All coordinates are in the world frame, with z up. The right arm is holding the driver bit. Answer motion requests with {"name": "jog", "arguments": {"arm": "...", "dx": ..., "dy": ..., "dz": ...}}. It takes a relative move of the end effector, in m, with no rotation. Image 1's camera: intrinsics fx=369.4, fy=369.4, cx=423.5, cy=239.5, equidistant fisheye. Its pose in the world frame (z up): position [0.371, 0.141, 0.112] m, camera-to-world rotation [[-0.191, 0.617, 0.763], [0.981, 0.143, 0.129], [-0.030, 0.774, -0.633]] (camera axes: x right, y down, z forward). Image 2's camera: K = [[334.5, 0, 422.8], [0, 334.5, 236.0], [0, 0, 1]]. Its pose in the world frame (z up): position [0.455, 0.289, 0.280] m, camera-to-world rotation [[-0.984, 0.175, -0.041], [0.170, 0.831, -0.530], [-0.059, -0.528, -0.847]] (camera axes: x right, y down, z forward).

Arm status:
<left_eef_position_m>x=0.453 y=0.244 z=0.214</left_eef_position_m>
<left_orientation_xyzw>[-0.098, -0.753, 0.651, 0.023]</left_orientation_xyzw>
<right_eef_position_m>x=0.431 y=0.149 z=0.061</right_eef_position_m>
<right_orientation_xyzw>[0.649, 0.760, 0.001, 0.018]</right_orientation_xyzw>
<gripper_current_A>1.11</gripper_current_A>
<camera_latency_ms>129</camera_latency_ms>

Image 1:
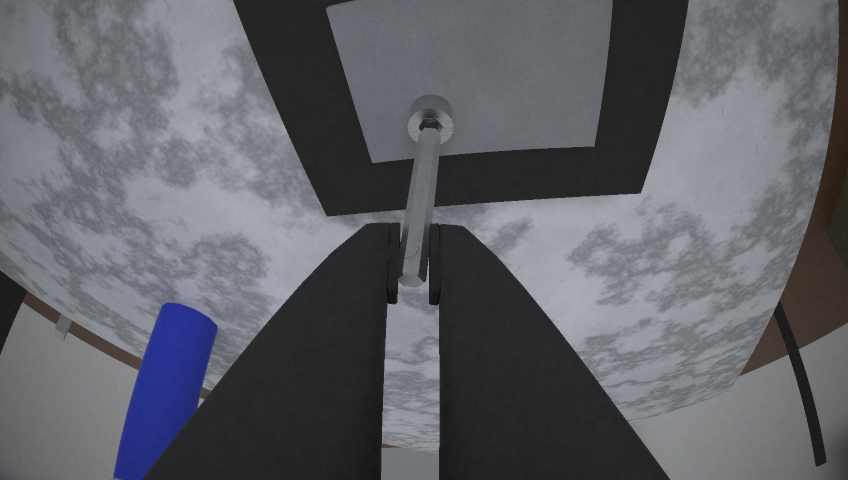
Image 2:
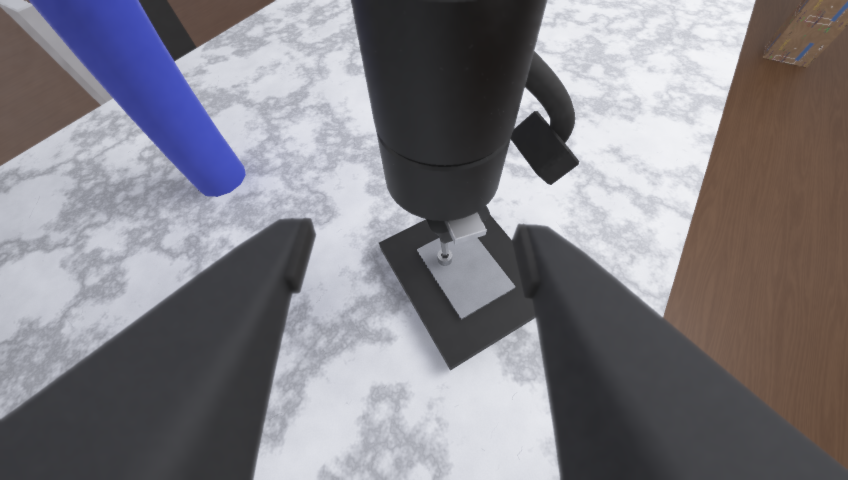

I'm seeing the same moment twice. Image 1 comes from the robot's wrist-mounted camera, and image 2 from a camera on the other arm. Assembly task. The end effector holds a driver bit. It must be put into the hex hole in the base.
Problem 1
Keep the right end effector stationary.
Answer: {"name": "jog", "arguments": {"arm": "right", "dx": 0.000, "dy": 0.000, "dz": 0.000}}
